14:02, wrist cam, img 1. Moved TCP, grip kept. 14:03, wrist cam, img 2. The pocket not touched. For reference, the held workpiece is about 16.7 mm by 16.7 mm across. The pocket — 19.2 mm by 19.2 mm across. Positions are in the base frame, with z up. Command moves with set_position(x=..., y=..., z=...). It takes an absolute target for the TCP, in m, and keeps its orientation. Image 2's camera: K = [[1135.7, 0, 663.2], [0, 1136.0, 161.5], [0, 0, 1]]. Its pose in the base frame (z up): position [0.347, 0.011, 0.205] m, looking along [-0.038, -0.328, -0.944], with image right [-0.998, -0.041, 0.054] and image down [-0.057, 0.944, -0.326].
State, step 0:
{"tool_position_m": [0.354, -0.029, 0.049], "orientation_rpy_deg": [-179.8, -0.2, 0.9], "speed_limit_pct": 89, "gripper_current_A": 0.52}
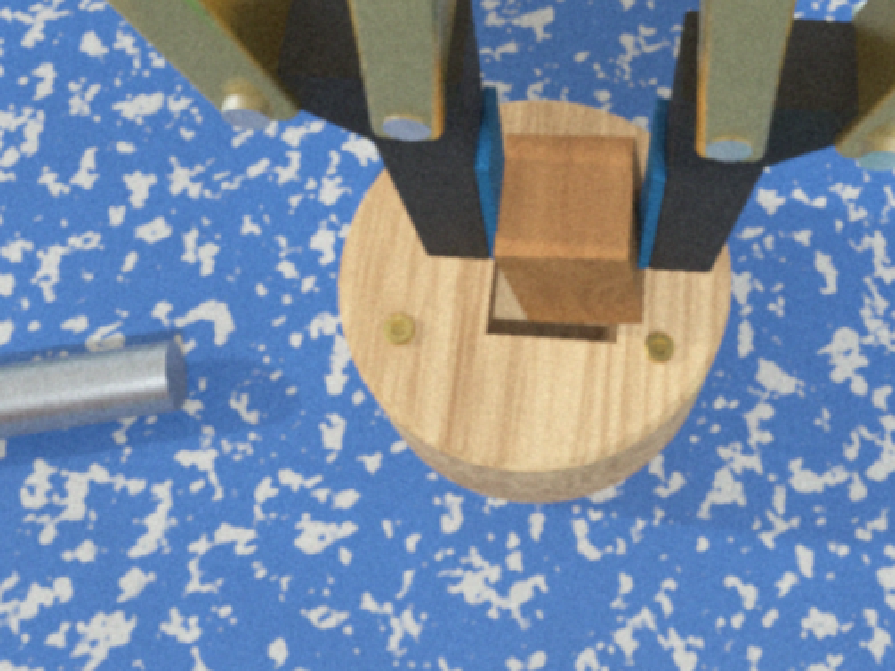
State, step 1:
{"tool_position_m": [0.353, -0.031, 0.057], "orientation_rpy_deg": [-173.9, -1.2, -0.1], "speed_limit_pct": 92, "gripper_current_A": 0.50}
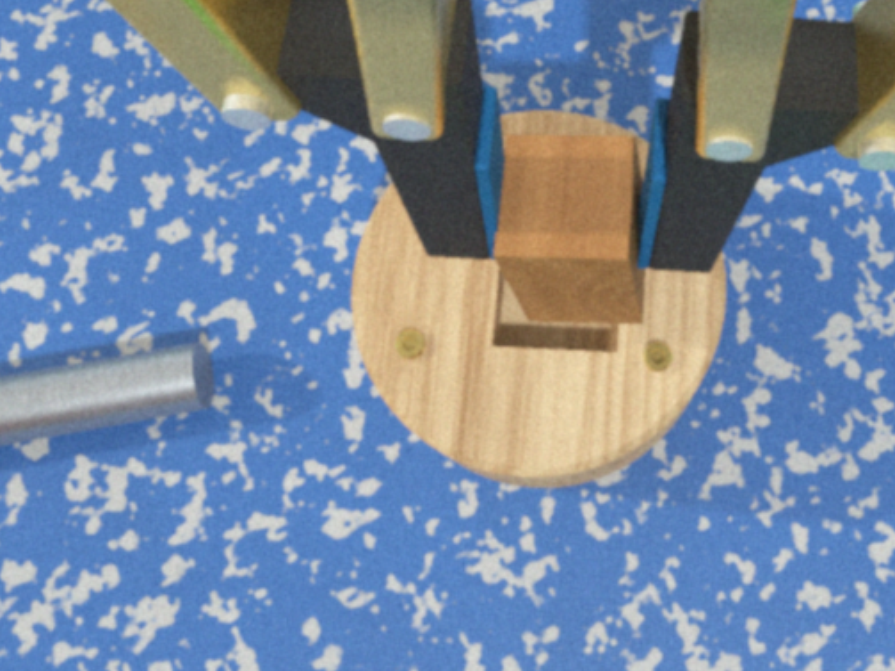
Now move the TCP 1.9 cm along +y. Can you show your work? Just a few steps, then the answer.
Now at [0.353, -0.031, 0.057]
Move by [0.000, 0.019, 0.000]
x: 0.353 + 0.000 = 0.353
y: -0.031 + 0.019 = -0.012
z: 0.057 + 0.000 = 0.057
Final answer: set_position(x=0.353, y=-0.012, z=0.057)
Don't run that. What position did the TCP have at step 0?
[0.354, -0.029, 0.049]
